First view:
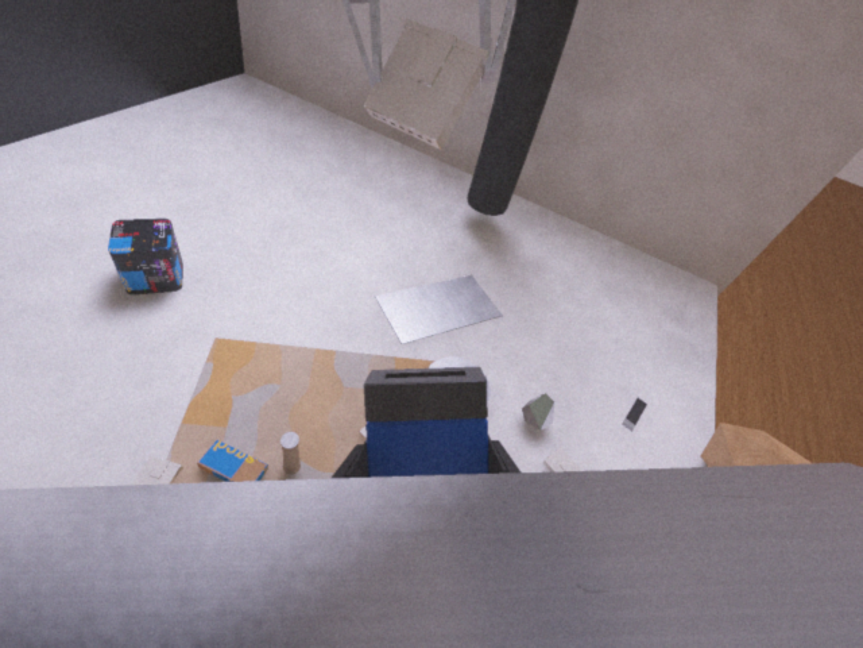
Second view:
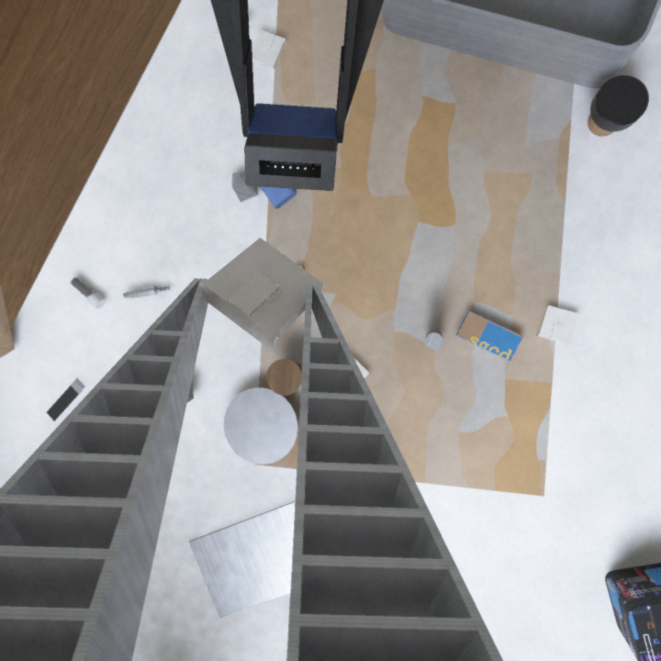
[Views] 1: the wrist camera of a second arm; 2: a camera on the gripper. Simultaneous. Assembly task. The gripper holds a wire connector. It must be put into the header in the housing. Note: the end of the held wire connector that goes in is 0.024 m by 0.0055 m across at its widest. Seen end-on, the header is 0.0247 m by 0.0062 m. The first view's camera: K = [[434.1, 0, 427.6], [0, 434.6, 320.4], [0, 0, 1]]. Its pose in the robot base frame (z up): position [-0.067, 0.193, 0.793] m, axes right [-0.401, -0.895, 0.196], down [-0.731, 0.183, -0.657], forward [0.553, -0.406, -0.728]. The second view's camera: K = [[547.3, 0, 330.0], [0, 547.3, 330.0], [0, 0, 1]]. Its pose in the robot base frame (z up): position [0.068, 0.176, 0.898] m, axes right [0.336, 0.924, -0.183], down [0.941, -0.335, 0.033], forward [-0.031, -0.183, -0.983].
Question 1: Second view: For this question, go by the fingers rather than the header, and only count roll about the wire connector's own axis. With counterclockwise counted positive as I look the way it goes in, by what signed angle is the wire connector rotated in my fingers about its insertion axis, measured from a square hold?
-15.5°

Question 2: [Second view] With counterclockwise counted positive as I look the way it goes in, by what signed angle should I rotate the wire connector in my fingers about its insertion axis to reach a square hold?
15.5°

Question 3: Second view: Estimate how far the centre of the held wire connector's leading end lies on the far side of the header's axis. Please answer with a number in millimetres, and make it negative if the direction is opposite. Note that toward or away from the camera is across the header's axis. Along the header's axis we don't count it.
-5.5

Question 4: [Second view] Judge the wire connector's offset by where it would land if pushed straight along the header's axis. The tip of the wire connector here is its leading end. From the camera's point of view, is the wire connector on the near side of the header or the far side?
The near side.

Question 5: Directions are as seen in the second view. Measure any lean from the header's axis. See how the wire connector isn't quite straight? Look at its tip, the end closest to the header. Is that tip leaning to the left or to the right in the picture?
Right

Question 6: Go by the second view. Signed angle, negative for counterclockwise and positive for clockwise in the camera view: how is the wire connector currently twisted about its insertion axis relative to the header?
16.3°

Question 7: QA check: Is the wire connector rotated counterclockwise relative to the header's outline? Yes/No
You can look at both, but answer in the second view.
No

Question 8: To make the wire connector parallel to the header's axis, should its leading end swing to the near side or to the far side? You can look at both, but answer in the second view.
Far side

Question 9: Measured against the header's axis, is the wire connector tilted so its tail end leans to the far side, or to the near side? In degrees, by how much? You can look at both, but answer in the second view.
Far side, 5.5 deg
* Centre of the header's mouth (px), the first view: x=425, y=374
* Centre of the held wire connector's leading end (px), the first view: x=401, y=127
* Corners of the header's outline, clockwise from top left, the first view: x=386, y=373, x=464, y=370, x=466, y=375, x=384, y=378
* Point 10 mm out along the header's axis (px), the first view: x=424, y=342
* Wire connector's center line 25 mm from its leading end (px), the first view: x=447, y=44
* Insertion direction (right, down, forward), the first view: [0.04, 0.99, 0.12]
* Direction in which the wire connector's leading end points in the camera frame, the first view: [-0.49, 0.87, 0.07]
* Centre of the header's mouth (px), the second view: x=290, y=169
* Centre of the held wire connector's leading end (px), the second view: x=290, y=266
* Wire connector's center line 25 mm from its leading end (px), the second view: x=237, y=314
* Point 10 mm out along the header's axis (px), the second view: x=288, y=181
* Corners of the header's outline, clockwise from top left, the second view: x=258, y=160, x=321, y=163, x=320, y=178, x=259, y=174
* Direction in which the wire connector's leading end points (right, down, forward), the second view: [0.53, -0.59, 0.61]
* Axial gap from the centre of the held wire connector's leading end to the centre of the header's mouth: 70.7 mm
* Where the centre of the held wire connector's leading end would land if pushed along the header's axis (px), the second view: x=300, y=157
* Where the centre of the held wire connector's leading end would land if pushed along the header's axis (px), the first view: x=412, y=379

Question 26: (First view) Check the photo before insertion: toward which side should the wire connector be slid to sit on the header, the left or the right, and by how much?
The right, 4.0 mm

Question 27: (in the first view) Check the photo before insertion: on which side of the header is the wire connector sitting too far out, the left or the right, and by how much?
The left, 4.0 mm
